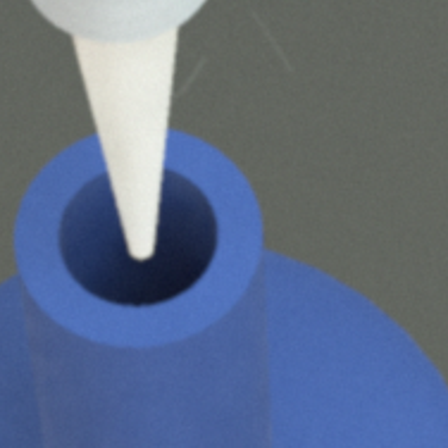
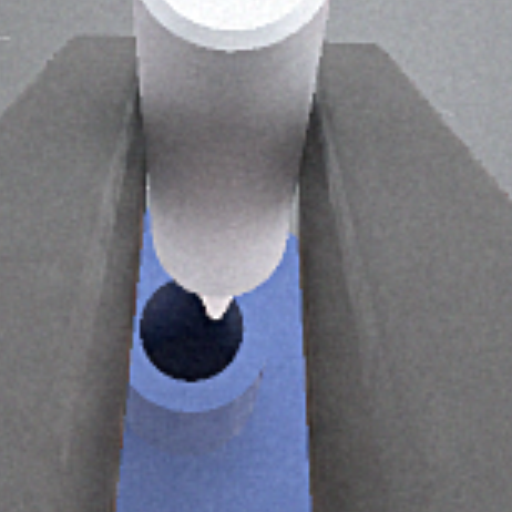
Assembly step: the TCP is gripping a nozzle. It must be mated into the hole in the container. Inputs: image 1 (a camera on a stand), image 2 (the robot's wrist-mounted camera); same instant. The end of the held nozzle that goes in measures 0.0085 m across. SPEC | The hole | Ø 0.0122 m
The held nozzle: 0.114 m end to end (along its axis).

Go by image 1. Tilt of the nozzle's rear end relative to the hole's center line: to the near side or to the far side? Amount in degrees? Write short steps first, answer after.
Leading end at (141, 247)
30 mm back along its center line: (125, 35)
If it were straight, that would be at (121, 40)
The difference has a component of 4.8 px to the far side
At about 12.52 px/mm, that's 4.8 / 12.52 = 0.4 mm
Its rear end leans asin(0.4 / 30) = 1° that way, so its leading end points to the near side
Answer: Far side, 1 deg
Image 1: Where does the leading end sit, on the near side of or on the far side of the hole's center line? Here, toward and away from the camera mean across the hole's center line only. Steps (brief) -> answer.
Leading end at (141, 247), hole at (138, 234)
Gap along the axis ≈ 3.5 mm
Pushed straight in, it lands at (143, 269)
Its miss has a component of 35.4 px to the near side
Scale that way ≈ 11.76 px/mm
Offset = 35.4 / 11.76 = 3.0 mm
Answer: Near side
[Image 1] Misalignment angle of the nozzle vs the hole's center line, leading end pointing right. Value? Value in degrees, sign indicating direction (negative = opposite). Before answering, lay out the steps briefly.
Leading end at (141, 247)
30 mm back along its center line: (125, 35)
If it were straight, that would be at (121, 40)
The difference has a component of 4.7 px right
At about 14.59 px/mm, that's 4.7 / 14.59 = 0.3 mm
Its rear end leans asin(0.3 / 30) = 1° that way, so its leading end points left
Answer: -1
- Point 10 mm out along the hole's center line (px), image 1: (131, 170)
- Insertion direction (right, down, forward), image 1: [0.04, 0.58, 0.81]
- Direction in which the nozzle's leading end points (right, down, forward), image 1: [0.03, 0.59, 0.81]
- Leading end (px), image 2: (215, 311)
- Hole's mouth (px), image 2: (191, 328)
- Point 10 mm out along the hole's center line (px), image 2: (192, 311)
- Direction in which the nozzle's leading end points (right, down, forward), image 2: [-0.03, 0.43, 0.90]
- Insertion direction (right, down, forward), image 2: [-0.05, 0.42, 0.90]
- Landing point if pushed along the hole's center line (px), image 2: (215, 317)
